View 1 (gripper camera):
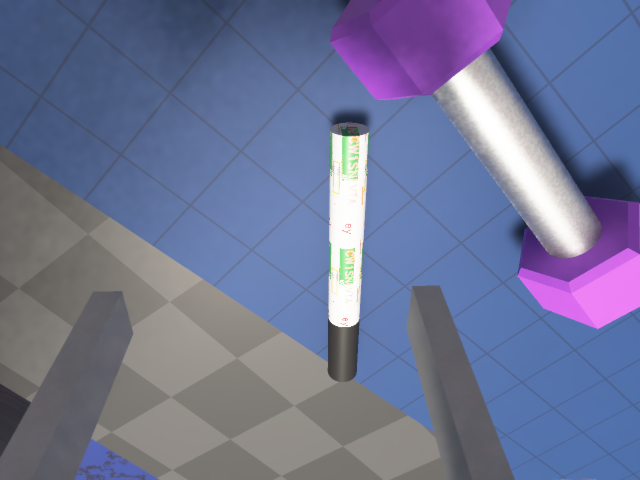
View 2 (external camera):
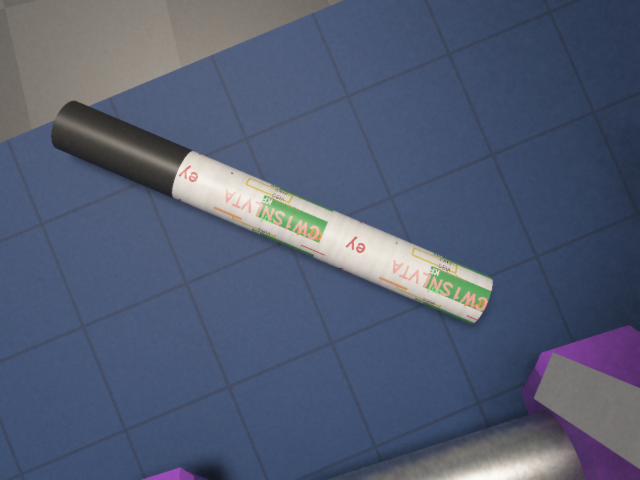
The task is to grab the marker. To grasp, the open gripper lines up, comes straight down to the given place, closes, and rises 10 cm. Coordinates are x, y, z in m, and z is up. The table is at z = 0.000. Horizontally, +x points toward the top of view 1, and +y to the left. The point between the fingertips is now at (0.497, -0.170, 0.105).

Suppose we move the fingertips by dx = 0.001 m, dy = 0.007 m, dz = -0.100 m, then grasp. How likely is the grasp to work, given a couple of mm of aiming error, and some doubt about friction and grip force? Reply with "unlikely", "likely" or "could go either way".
unlikely
